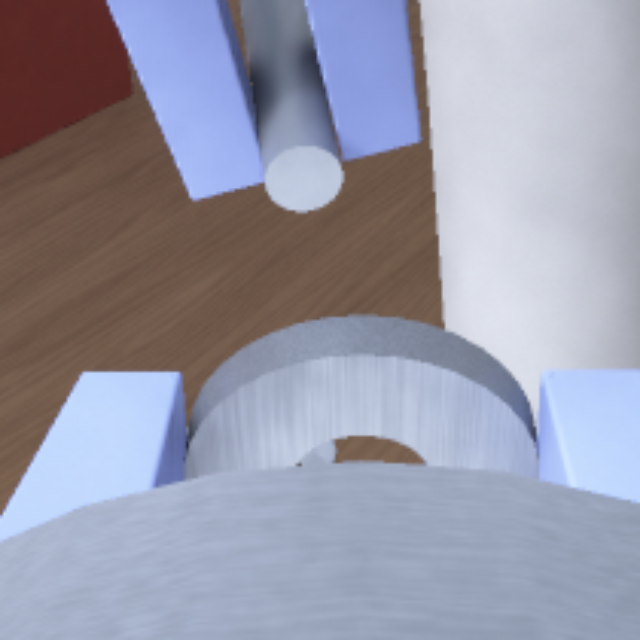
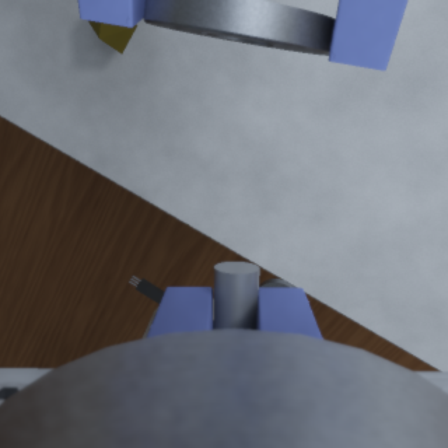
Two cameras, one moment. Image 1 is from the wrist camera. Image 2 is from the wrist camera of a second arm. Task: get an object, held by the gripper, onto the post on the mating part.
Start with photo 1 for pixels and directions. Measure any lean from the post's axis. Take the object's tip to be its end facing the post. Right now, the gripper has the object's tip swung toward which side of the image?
Right

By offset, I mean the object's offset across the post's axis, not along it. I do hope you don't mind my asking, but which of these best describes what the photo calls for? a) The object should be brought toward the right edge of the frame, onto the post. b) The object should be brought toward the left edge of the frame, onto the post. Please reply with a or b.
b

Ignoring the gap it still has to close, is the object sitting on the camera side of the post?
No
